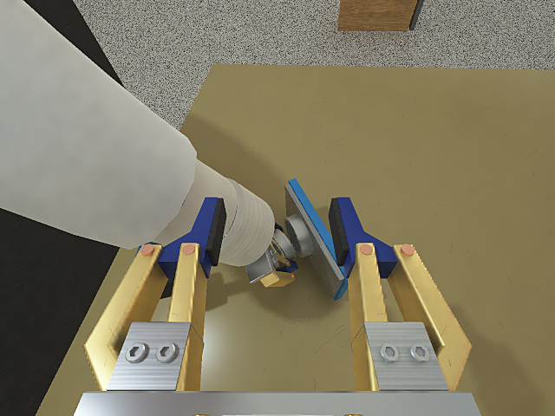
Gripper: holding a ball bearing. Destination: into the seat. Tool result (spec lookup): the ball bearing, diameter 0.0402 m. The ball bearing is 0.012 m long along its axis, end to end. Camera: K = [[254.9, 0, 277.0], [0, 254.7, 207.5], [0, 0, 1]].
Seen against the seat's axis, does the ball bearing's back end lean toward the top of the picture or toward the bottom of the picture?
down

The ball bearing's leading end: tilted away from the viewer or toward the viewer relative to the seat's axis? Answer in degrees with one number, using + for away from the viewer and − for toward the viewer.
6.4

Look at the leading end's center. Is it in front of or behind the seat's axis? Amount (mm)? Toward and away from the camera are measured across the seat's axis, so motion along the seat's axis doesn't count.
Hard to tell from this view: probably between 6.0 mm in front and 20.0 mm behind. A closer look or another angle would help.

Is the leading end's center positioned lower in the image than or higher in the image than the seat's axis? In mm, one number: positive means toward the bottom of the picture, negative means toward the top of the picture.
2.3
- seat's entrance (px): (292, 238)
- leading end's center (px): (285, 243)
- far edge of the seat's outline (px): (290, 239)
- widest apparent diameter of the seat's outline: 36 px
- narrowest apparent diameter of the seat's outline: 7 px
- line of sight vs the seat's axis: 79.5°
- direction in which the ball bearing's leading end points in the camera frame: [0.80, -0.51, 0.30]
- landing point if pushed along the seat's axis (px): (292, 240)
